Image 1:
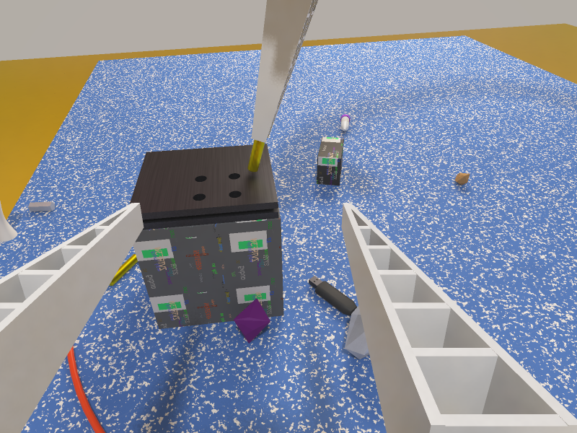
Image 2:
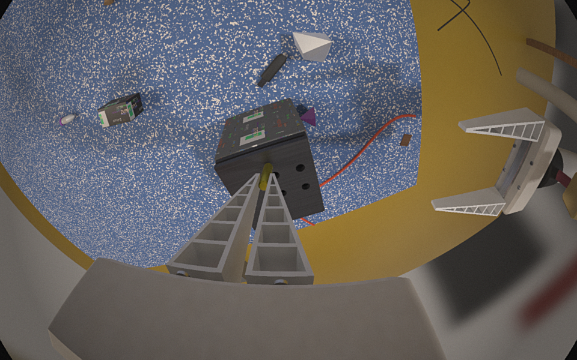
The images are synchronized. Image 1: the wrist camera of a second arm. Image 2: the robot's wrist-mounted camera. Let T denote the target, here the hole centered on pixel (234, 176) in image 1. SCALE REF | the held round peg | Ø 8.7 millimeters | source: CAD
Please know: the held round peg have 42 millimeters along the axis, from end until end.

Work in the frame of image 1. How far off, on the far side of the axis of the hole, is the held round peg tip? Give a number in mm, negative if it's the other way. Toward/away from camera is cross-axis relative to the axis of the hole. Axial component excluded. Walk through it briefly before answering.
Image 1: tip at (252, 170), hole at (234, 176)
Image 2: tip at (268, 166), hole at (275, 175)
Let g be the gap along the axis, d the offset away from image 1's camera, and s the offset to the right in image 1
s ≈ 14.9 mm
In image 1 it looks 3.5 mm out along the axis: 0.86 g + 0.51 d - 0.01 s = 3.5
In image 2 it looks -5.3 mm across the axis (right is positive): -0.98 d - 0.21 s = -5.3
Solving: g = 2.9 mm, d = 2.2 mm
So: 2.2
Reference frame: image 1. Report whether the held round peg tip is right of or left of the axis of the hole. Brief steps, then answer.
Tip at (252, 170), hole at (234, 176)
Gap along the axis ≈ 3.0 mm
Pushed straight in, it lands at (252, 173)
Its miss has a component of 18.5 px right
Scale that way ≈ 1.24 px/mm
Offset = 18.5 / 1.24 = 14.9 mm
So: right
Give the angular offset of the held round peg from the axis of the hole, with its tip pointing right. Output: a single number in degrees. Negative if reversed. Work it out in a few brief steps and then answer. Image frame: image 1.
Tip at (252, 170)
20 mm back along its center line: (257, 147)
If it were straight, that would be at (250, 148)
The difference has a component of 7.3 px right
At about 1.27 px/mm, that's 7.3 / 1.27 = 5.7 mm
Its back end leans asin(5.7 / 20) = 17° that way, so its tip points left
So: -17
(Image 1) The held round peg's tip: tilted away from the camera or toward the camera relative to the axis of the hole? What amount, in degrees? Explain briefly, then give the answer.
Tip at (252, 170)
20 mm back along its center line: (257, 147)
If it were straight, that would be at (250, 148)
The difference has a component of 0.6 px away from the camera
At about 0.58 px/mm, that's 0.6 / 0.58 = 1.0 mm
Its back end leans asin(1.0 / 20) = 3° that way, so its tip points toward the camera
So: 3° toward
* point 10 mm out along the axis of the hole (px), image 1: (233, 165)
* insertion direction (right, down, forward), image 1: [0.01, 0.80, 0.59]
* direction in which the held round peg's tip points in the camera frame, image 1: [-0.26, 0.83, 0.50]
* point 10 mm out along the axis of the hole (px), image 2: (275, 181)
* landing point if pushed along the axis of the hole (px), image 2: (268, 165)
